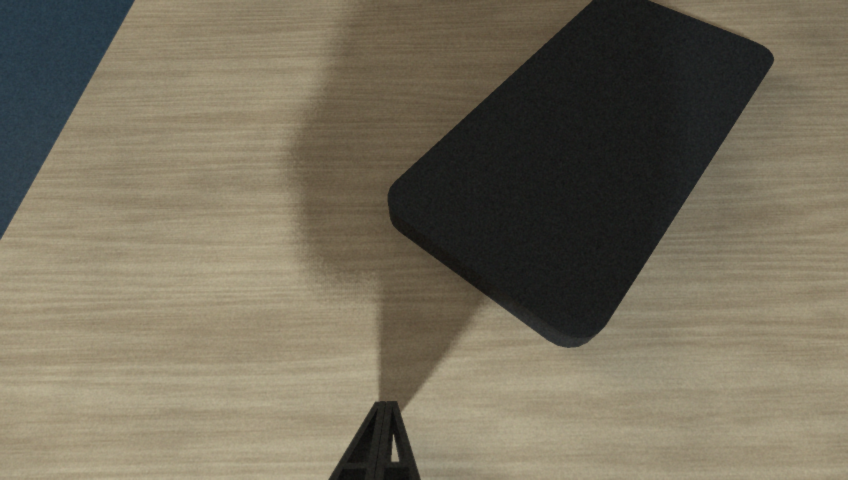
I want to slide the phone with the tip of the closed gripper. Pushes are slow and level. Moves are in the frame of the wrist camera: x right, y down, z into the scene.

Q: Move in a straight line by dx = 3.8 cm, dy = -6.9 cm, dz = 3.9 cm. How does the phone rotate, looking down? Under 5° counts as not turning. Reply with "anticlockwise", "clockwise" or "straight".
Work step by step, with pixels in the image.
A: The push goes from (386, 413) to (503, 175).
In the image, it goes mostly up.
The center of mass is at (597, 126).
The push's line passes left of the center of mass.
Pushing up, left of the center of mass, turns it clockwise.
Answer: clockwise
